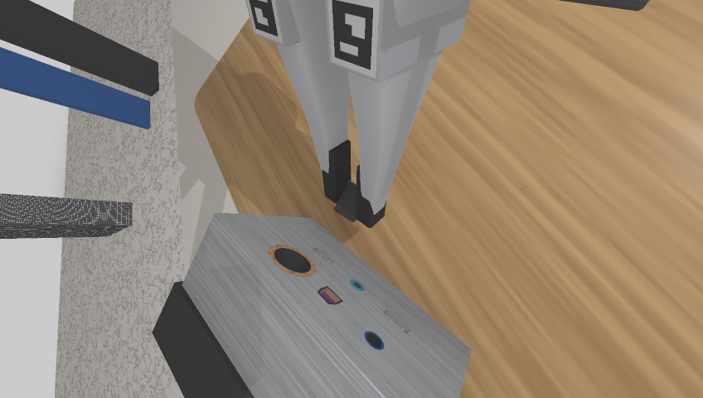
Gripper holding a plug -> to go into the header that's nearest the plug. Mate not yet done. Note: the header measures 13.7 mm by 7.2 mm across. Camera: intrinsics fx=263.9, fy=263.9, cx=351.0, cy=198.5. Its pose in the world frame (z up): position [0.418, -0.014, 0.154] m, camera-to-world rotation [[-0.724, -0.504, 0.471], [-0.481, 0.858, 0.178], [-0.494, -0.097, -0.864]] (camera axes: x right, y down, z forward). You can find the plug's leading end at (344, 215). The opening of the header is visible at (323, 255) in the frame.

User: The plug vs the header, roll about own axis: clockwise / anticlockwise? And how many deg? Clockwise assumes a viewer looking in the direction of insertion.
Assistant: anticlockwise, 17°
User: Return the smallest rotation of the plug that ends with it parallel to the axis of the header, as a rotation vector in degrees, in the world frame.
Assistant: [-2, 0, 0]
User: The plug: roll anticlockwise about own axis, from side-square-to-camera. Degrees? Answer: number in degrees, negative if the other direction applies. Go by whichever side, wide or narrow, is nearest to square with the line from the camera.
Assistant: -11
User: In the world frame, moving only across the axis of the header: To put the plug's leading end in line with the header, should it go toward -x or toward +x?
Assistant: -x
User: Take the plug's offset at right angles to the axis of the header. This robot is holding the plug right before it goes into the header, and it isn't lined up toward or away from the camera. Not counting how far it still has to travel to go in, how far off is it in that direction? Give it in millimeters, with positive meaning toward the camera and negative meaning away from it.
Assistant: -3.0 mm
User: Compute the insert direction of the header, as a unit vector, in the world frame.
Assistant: [0.00, 1.00, 0.00]
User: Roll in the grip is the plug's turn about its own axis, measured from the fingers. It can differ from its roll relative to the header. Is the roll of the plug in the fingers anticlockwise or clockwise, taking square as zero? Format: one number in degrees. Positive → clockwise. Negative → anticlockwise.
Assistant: -17
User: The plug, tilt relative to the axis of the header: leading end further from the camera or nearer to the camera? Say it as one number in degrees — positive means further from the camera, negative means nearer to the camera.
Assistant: -2
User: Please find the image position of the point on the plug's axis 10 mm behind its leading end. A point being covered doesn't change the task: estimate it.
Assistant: (353, 200)
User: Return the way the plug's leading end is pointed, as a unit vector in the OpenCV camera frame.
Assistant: [-0.50, 0.85, 0.15]
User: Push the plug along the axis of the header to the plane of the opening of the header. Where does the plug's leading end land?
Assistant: (323, 252)
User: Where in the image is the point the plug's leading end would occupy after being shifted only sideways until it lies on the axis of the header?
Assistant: (345, 217)
